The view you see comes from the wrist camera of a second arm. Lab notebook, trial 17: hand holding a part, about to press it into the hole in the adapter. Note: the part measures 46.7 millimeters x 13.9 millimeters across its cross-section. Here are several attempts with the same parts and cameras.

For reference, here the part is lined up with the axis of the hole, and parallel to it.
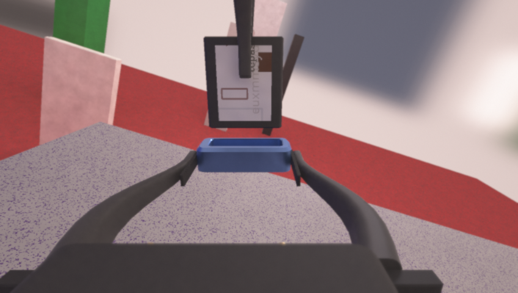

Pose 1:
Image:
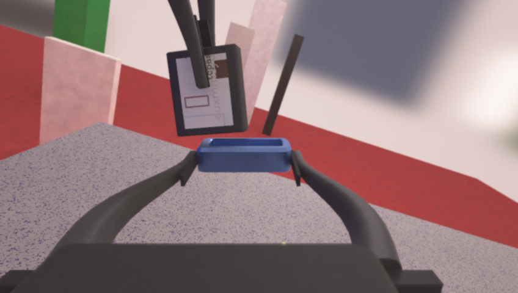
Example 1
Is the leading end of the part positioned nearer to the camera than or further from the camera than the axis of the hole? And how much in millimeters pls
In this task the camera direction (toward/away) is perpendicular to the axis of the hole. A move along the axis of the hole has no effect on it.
Further, 5 mm
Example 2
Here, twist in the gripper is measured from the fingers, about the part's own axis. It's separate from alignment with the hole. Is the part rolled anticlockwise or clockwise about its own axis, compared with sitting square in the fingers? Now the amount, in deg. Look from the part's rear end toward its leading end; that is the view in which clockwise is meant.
Anticlockwise, 1°
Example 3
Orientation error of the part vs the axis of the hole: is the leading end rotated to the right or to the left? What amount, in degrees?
Right, 4°
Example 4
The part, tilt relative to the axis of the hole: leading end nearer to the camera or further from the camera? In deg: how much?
Nearer, 10°
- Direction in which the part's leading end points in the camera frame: [0.09, 0.99, 0.14]

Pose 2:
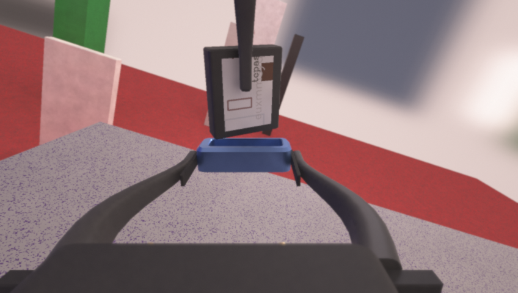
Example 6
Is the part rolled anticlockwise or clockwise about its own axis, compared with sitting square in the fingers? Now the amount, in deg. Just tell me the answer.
Anticlockwise, 23°
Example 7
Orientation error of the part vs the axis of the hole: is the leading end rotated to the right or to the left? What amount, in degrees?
Left, 1°
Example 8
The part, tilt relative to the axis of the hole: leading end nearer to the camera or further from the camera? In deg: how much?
Further, 9°
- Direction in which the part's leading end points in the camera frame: [-0.02, 0.89, 0.45]

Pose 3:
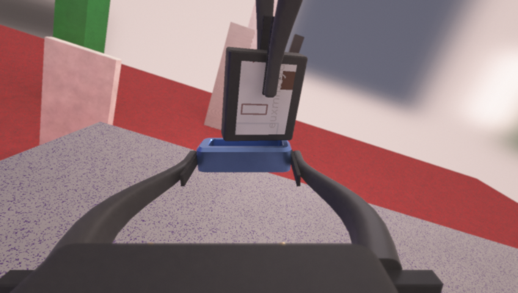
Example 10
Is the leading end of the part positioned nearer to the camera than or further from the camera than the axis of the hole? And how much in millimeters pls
Nearer, 1 mm
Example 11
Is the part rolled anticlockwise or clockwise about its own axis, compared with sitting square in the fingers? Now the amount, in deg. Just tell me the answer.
0°
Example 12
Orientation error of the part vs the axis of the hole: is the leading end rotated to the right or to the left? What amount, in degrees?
Left, 7°
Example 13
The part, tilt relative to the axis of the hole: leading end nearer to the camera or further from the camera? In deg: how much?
Further, 9°
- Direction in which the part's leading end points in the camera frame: [-0.12, 0.89, 0.44]

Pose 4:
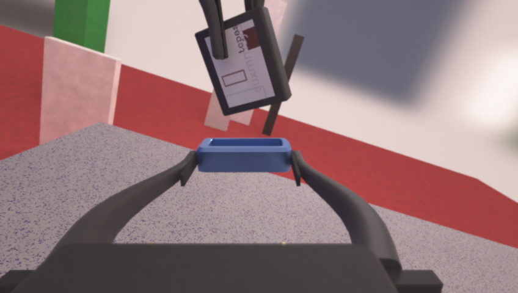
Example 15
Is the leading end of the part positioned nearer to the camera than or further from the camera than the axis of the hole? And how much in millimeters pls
Further, 3 mm
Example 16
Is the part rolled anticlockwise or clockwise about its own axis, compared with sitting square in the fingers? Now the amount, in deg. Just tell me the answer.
Anticlockwise, 29°
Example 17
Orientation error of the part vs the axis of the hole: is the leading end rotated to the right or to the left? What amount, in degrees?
Right, 17°
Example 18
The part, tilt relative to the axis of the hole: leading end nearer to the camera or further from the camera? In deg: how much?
Nearer, 1°
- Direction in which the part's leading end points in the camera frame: [0.30, 0.91, 0.28]
